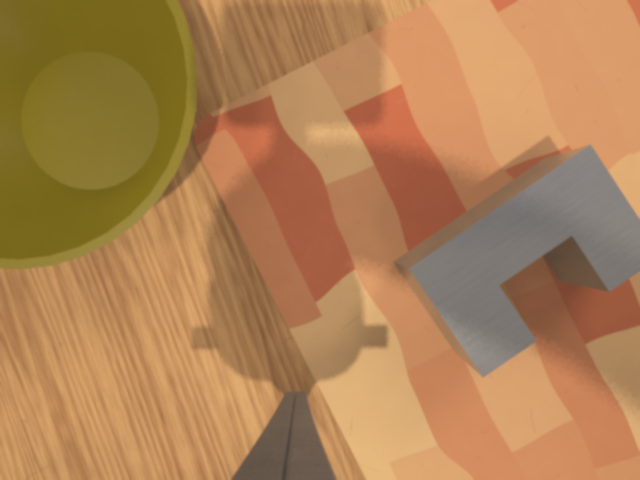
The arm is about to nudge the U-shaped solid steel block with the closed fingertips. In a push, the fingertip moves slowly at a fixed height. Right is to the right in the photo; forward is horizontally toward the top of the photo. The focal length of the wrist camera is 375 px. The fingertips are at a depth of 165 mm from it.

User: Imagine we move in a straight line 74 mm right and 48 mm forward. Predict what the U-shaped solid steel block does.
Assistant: It slides along with almost no turn.

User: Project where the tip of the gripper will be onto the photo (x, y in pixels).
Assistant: (464, 299)

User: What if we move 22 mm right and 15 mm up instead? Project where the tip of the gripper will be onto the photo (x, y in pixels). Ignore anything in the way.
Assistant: (347, 426)
